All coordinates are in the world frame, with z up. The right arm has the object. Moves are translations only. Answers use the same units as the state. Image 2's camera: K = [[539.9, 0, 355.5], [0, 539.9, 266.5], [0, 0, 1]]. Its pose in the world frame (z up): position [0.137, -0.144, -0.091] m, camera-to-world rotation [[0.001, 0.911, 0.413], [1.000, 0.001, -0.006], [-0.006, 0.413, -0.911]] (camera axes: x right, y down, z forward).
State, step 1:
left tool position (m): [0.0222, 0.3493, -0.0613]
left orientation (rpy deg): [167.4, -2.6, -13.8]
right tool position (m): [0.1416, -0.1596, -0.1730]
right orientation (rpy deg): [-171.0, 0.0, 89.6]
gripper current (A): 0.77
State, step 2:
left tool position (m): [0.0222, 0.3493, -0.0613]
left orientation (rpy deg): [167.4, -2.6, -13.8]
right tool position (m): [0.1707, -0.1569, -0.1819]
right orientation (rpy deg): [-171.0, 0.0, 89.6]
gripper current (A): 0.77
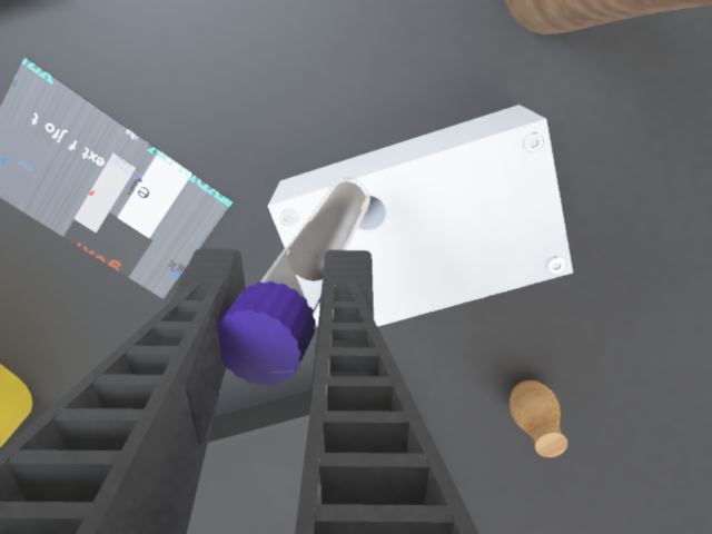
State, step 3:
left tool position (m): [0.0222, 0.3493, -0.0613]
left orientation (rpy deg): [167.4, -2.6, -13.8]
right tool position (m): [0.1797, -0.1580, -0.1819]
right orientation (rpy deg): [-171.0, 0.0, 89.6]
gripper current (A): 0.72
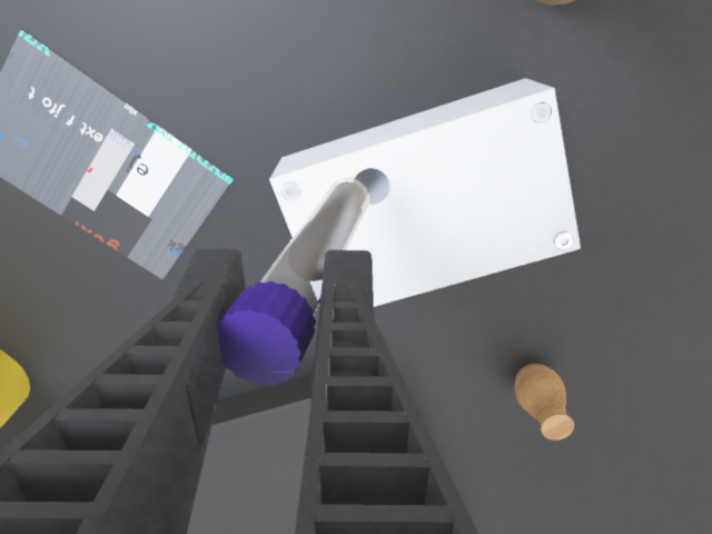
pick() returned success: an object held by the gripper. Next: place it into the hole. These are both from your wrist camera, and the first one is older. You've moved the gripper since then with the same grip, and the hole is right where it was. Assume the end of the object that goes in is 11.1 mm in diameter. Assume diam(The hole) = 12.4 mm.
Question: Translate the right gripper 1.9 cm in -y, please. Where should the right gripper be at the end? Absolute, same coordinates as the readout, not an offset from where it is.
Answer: [0.1797, -0.1770, -0.1819]

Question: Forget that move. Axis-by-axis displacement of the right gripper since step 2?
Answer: [0.0090, -0.0011, 0.0000]

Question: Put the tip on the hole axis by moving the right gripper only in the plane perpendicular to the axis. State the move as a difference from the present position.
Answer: [0.0078, 0.0064, 0.0000]
